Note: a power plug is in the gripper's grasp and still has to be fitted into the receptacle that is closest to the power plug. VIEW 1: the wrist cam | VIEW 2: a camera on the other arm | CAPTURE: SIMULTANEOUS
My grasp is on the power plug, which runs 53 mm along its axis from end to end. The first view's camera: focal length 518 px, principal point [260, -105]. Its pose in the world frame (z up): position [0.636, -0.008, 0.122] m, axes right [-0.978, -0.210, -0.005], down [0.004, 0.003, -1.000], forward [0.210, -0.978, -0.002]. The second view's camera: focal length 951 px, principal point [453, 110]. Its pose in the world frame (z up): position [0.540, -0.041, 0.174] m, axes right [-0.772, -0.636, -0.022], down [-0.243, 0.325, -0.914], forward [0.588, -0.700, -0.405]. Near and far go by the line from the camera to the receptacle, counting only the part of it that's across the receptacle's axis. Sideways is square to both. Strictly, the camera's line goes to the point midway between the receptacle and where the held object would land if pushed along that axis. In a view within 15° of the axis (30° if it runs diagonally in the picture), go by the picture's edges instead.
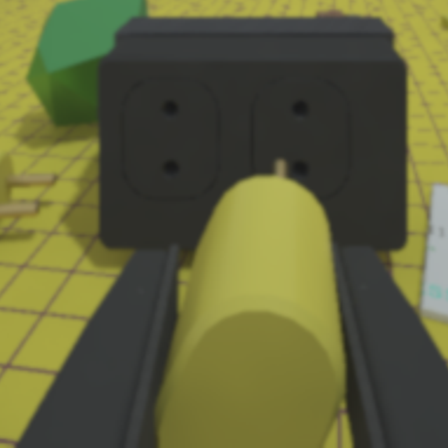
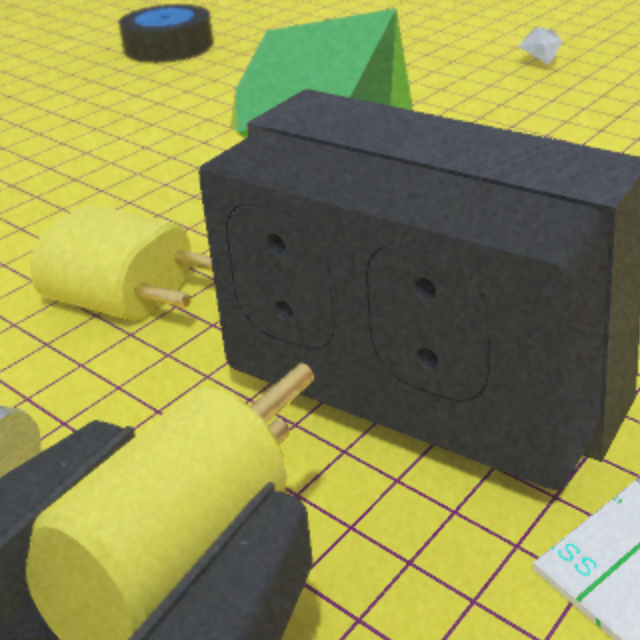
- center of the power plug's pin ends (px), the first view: [264, 201]
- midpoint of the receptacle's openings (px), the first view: [300, 139]
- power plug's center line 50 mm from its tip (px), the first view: [248, 392]
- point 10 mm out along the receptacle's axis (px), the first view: [302, 155]
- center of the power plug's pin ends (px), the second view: [294, 399]
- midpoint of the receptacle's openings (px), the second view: [426, 324]
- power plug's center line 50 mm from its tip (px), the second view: [94, 585]
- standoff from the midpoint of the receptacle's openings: 33.8 mm
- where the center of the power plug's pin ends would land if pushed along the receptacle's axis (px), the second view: [384, 309]
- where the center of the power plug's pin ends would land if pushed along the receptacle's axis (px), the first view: [265, 138]
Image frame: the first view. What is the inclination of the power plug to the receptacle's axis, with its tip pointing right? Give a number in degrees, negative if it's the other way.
2
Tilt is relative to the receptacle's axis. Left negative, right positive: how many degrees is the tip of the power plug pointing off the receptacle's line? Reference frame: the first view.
2°
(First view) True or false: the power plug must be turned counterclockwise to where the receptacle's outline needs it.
True
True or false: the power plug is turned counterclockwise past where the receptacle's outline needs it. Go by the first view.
False
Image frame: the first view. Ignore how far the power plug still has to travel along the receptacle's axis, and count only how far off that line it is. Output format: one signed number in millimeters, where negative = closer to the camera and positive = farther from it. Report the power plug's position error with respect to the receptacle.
-1.0
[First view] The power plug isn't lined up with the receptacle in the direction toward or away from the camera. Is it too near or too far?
Too near
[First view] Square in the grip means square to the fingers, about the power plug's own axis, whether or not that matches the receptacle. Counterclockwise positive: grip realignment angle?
+25°
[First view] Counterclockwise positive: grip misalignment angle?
-25°
